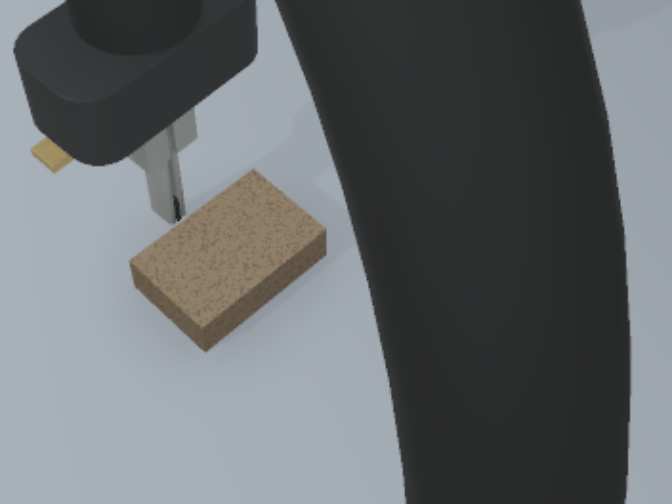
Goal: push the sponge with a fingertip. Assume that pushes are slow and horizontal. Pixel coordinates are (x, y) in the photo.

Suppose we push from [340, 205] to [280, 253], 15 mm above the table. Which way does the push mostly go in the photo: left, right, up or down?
left

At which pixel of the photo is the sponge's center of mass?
[230, 257]

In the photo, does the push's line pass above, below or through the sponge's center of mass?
Below it

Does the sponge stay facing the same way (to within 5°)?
No.
